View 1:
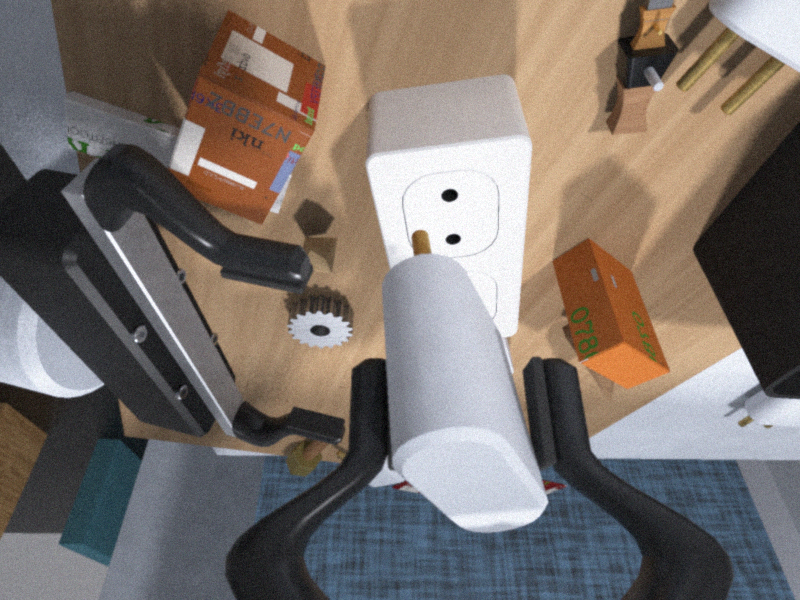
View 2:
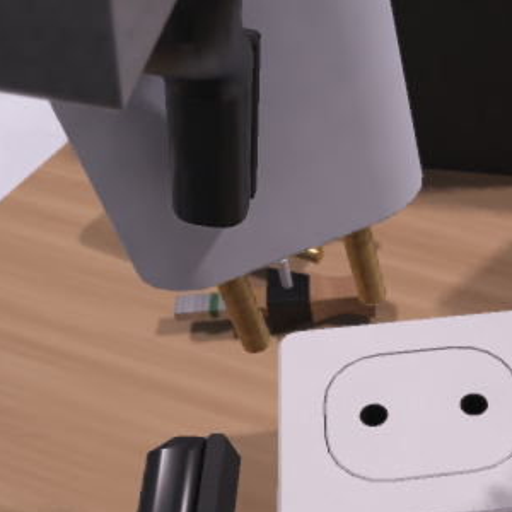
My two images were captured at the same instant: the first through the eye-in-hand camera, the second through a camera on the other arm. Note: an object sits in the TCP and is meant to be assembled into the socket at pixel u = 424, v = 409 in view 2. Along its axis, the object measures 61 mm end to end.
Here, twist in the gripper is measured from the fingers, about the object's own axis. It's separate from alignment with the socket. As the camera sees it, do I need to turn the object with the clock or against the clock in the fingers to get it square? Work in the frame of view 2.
with

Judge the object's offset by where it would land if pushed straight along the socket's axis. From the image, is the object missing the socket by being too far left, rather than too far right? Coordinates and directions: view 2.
Yes

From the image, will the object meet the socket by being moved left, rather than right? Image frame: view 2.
No

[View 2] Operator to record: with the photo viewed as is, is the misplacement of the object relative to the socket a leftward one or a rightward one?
Leftward

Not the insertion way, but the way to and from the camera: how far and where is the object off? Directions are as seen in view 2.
5.3 mm too close to the camera

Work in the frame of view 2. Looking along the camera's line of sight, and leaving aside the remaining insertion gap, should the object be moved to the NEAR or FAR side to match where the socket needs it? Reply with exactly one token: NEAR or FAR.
FAR

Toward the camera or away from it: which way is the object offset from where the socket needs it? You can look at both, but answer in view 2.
Toward

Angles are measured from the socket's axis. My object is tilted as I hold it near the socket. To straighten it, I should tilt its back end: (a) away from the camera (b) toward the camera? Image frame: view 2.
b

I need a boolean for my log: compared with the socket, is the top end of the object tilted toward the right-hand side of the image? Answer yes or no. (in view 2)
no

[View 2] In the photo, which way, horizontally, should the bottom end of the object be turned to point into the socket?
Left

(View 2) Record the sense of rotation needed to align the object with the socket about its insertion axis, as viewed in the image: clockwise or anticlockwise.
clockwise

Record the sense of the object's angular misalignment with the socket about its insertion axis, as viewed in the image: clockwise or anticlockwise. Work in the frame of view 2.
anticlockwise
